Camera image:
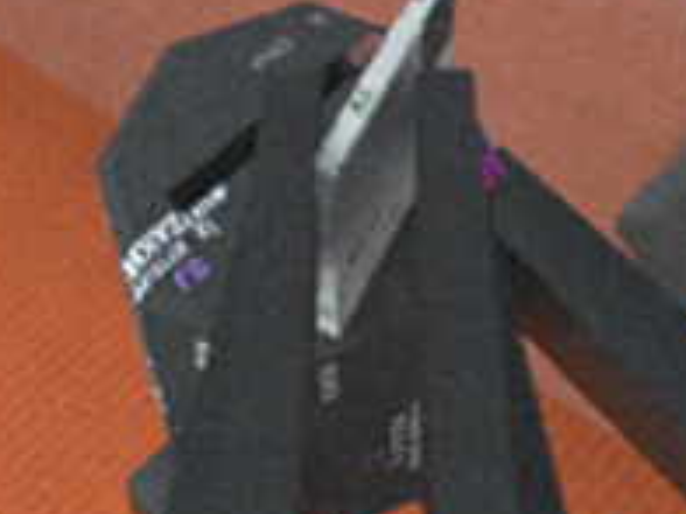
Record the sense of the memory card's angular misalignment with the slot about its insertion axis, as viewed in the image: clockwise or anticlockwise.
anticlockwise
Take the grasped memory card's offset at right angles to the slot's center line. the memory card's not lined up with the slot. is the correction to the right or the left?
to the left
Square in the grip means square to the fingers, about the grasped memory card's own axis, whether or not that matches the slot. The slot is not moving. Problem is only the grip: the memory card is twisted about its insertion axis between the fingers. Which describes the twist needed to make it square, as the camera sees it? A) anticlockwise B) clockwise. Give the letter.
A
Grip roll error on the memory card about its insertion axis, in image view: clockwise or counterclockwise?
clockwise
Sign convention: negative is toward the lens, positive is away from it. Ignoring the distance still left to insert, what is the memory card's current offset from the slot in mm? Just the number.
-12.9
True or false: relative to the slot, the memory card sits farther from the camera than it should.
False
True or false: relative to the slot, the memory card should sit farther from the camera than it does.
True
